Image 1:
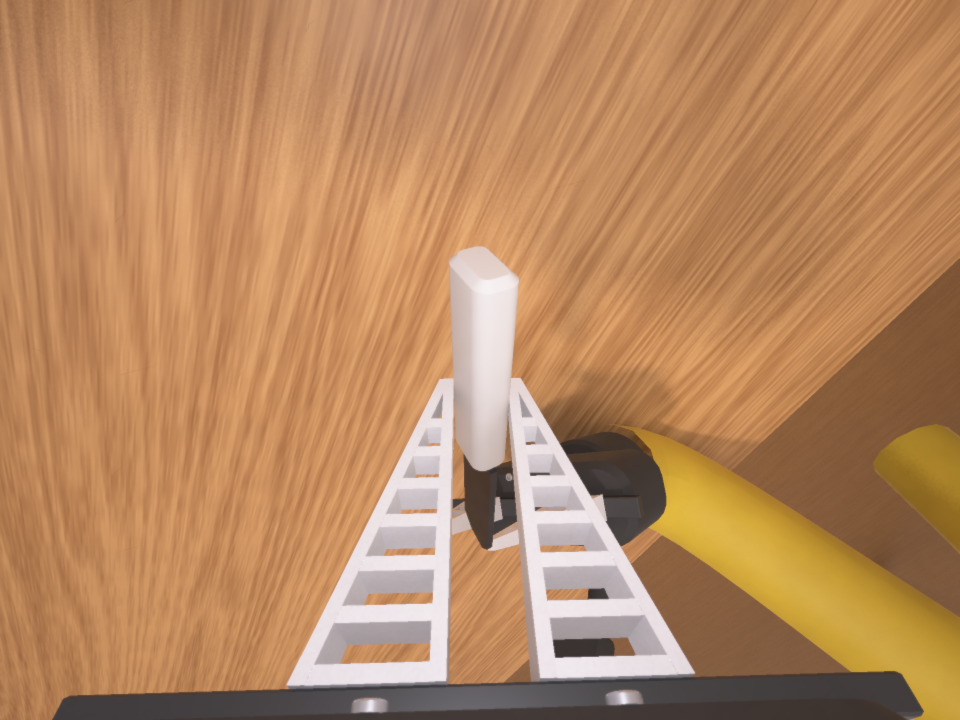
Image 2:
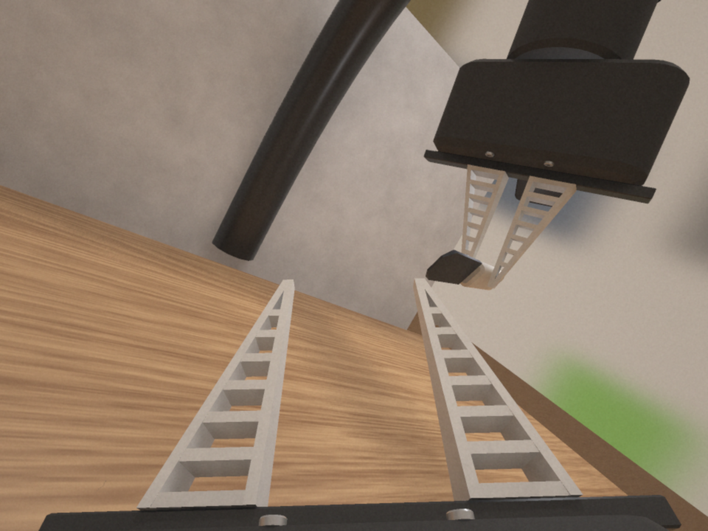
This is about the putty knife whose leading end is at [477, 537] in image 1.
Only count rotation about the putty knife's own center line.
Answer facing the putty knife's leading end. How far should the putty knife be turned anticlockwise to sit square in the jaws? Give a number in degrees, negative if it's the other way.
26

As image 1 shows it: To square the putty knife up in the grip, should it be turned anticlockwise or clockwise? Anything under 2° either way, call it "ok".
clockwise

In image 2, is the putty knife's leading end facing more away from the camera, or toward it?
toward
